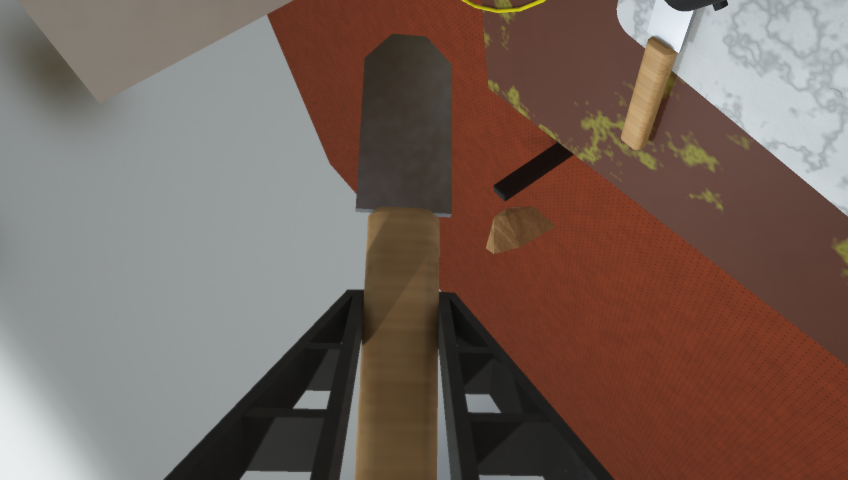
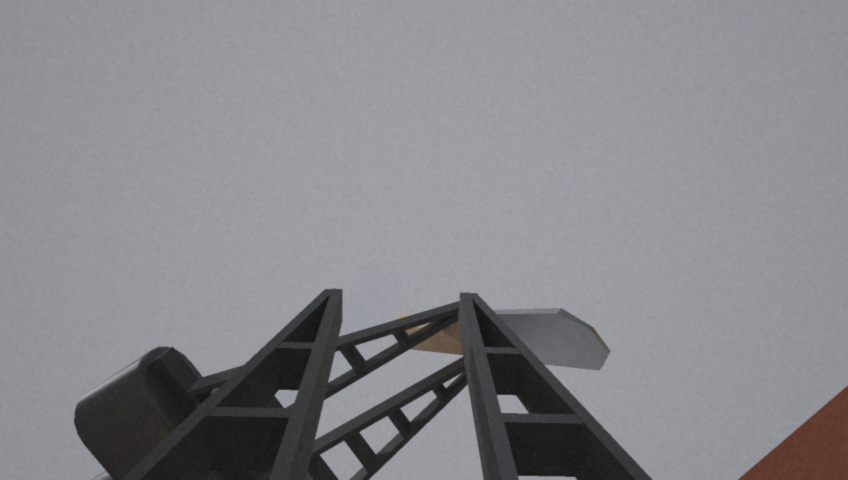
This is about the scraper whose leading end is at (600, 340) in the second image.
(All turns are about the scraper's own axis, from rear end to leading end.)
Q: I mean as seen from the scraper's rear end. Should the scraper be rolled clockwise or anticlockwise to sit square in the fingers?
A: Anticlockwise

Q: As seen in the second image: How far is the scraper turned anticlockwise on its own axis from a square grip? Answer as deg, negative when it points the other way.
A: 4

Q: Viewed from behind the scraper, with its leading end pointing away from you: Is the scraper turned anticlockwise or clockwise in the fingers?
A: Clockwise
